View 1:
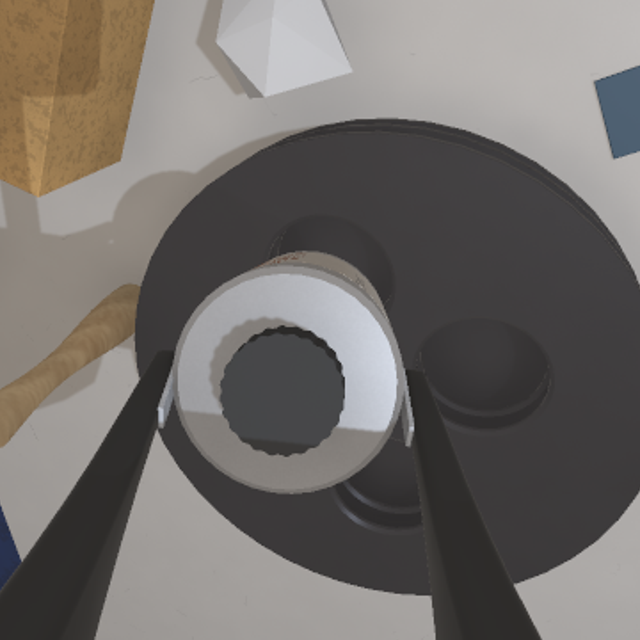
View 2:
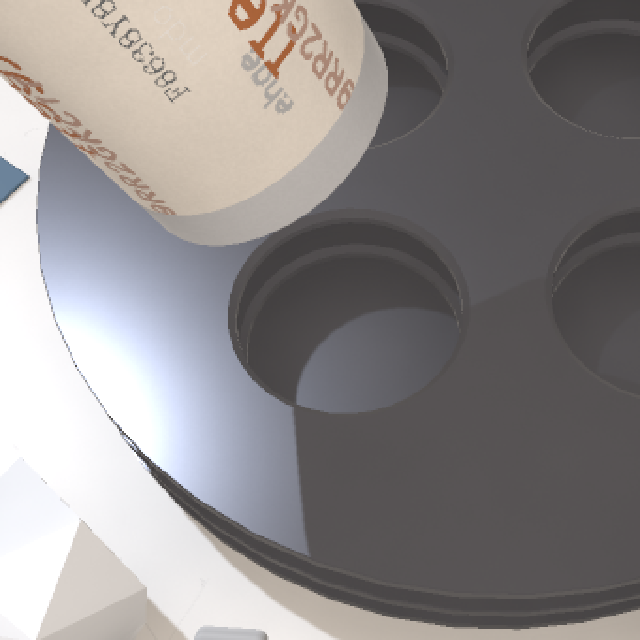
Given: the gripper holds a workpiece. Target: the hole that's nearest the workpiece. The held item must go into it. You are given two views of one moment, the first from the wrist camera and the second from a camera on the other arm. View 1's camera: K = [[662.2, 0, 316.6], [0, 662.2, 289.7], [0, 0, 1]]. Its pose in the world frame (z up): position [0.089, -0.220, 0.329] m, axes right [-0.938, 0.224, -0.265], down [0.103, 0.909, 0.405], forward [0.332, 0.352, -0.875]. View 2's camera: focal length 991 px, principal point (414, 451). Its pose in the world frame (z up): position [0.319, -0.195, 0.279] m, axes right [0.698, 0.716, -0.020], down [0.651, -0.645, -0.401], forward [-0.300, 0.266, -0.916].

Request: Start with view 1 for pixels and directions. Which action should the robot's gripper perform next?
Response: Swing the workpiece's rear end 12° left and 19° down in the image, pivoting on its leading end. Shift the workpiece 9.9 mm left and 9.6 mm down in the image. Then guide it straight in.
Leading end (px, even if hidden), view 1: (307, 329)
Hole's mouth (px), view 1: (326, 280)
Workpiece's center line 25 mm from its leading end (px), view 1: (303, 340)
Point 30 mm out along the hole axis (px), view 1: (310, 306)
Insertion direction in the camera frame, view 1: [0.27, -0.40, 0.88]
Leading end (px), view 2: (264, 130)
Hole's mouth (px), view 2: (348, 307)
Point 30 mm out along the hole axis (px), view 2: (339, 245)
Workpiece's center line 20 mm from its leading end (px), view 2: (213, 67)
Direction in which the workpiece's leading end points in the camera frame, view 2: [0.40, 0.38, 0.84]
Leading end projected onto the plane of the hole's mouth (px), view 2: (302, 297)
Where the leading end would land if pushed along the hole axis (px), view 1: (346, 265)

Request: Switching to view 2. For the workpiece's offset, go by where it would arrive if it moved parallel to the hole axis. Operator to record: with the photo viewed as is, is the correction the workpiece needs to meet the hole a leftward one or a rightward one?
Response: Rightward

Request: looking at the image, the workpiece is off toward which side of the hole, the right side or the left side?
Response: the left side
